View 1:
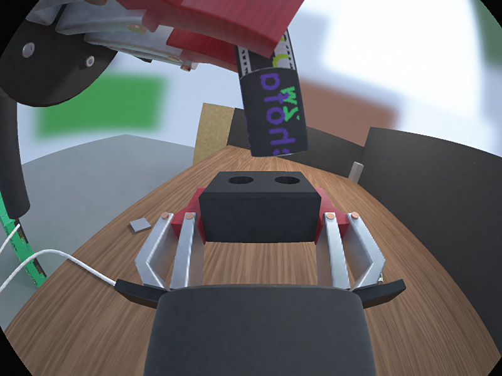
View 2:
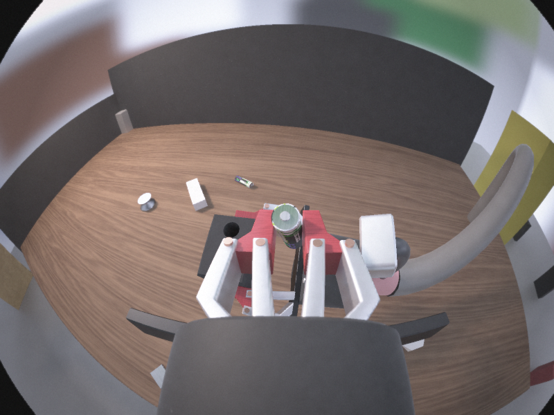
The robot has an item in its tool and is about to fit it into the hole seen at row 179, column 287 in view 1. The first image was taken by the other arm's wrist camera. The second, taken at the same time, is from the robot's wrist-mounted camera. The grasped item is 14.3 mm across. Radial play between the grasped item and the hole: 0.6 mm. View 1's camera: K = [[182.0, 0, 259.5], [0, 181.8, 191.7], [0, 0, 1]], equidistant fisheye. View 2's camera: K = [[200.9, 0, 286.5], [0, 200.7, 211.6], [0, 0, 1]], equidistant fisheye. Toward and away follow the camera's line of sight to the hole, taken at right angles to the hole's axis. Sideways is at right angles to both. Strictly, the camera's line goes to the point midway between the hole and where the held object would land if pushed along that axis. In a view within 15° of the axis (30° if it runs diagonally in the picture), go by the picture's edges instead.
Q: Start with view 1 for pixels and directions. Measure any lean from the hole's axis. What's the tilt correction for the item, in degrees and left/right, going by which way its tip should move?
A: 9° left
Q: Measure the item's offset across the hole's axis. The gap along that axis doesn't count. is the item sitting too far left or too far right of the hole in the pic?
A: too far left
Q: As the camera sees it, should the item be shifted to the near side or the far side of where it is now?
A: the far side
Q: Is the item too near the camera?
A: Yes
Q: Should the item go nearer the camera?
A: No
